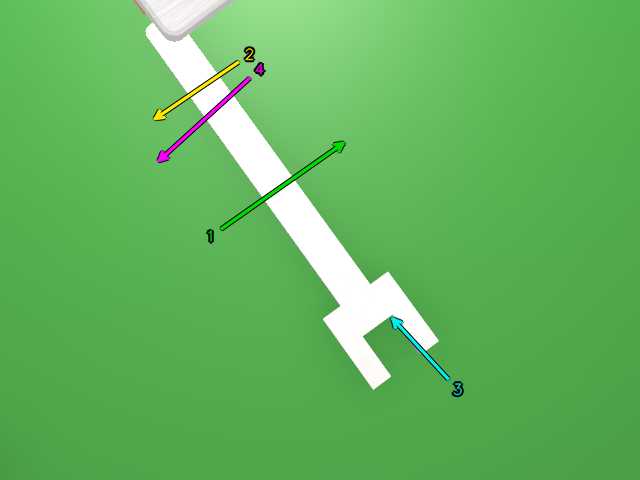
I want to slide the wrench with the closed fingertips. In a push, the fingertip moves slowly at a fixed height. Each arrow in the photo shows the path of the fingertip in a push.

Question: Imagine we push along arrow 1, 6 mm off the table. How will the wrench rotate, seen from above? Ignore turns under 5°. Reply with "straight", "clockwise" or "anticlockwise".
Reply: clockwise
